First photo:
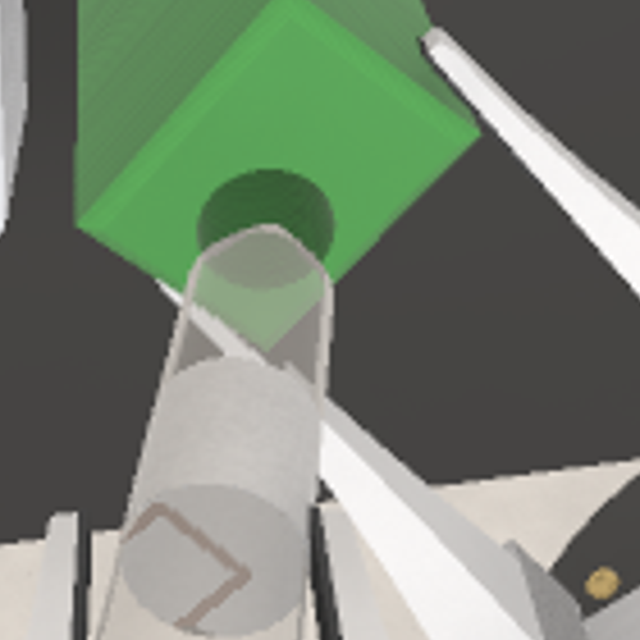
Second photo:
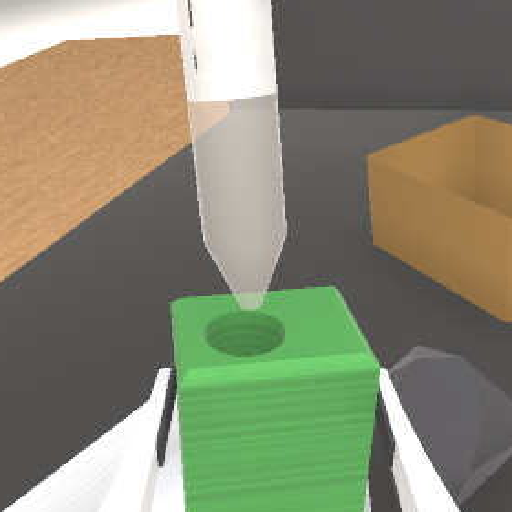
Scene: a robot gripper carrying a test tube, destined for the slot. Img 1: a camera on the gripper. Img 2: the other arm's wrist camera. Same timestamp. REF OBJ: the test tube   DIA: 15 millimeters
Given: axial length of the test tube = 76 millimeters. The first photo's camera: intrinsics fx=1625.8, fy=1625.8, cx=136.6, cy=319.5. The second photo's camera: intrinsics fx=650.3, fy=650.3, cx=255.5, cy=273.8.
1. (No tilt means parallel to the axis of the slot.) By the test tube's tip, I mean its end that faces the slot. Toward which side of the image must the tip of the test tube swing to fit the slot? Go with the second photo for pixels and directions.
Left

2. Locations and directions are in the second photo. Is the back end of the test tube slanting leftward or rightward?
It slants leftward.

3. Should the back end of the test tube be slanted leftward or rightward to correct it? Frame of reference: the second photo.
It should be slanted rightward.

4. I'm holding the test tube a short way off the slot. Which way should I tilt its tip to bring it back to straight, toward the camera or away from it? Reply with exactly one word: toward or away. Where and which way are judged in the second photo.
away

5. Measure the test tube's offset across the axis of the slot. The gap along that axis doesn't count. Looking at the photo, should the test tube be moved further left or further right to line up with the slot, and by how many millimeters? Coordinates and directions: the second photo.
Further left, 1.2 mm

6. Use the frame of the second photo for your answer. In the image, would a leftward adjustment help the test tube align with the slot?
Yes

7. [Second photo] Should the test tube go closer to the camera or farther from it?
Closer
